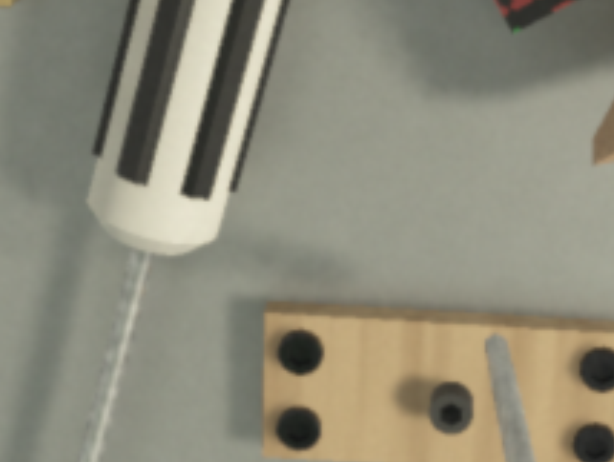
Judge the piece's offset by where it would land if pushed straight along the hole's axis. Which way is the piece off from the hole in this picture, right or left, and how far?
Right, 6 mm
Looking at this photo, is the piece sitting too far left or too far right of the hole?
It's sitting too far right.
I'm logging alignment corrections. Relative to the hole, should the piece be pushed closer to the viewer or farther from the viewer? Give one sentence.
It should be pushed farther from the viewer.
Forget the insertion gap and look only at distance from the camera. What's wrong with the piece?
Too close to the camera.
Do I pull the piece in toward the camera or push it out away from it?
Push it out away from the camera, 15 mm.
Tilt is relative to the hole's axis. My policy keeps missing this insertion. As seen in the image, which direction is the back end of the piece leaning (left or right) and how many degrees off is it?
Right, 4 degrees
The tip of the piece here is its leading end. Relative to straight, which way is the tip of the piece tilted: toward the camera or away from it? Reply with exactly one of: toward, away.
away
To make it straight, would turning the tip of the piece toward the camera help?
Yes
